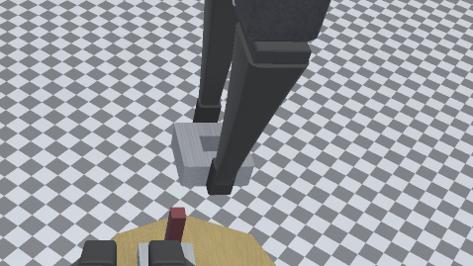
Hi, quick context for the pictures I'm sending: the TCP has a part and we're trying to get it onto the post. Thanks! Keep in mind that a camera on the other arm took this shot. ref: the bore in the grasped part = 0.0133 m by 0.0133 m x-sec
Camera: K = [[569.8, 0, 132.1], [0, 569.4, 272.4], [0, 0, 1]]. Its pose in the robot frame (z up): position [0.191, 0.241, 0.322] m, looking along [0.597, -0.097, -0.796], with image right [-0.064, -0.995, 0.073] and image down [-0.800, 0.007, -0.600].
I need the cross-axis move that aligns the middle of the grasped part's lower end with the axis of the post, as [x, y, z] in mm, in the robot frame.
[-3.4, 12.6, 0.0]
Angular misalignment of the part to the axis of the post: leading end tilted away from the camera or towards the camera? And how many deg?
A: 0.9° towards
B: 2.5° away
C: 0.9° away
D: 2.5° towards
D
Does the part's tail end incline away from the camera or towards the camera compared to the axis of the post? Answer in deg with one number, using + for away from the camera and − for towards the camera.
2.5
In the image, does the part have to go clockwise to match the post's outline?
Yes.
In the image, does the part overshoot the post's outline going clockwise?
No.
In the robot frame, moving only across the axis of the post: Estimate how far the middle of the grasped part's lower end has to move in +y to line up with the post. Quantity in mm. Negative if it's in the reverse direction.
12.6
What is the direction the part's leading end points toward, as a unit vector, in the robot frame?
[-0.04, 0.00, -1.00]
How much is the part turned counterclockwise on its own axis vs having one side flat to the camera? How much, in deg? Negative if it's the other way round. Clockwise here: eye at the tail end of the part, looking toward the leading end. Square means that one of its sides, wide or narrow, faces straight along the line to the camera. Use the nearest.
18.8
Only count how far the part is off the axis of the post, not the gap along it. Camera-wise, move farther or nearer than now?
Nearer
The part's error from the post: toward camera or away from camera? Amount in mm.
Away from camera, 6.7 mm.
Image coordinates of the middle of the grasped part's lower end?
(208, 163)
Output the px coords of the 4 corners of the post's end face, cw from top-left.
(170, 207), (184, 207), (186, 217), (171, 217)
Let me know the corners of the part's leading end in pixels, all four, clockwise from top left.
(170, 142), (234, 142), (249, 186), (180, 186)
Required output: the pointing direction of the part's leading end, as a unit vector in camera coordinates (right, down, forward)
[-0.07, 0.63, 0.77]
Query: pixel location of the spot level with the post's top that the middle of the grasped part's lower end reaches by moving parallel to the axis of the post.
(198, 208)
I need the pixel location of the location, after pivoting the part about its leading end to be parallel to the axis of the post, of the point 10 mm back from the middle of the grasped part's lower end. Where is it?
(212, 149)
